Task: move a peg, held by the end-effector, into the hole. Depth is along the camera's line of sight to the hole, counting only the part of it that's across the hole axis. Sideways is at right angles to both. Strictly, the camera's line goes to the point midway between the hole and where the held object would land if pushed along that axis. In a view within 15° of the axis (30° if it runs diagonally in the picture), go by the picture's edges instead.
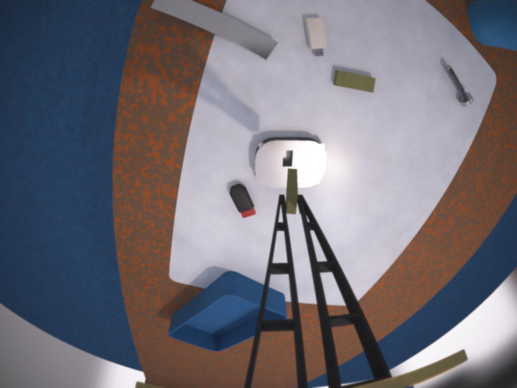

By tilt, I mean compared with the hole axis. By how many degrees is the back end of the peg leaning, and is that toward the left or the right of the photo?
9°, toward the left.
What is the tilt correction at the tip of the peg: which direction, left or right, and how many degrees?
Left, 9°
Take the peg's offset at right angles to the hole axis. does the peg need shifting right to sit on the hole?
yes
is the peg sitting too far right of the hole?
no
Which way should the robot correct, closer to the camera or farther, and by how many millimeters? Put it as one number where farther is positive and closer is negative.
+3 mm
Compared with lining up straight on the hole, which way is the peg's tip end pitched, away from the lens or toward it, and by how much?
Away from the lens, 4°
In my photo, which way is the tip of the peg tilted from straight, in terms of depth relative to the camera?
Away from the camera
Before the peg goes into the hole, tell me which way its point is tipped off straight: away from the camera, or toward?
Away
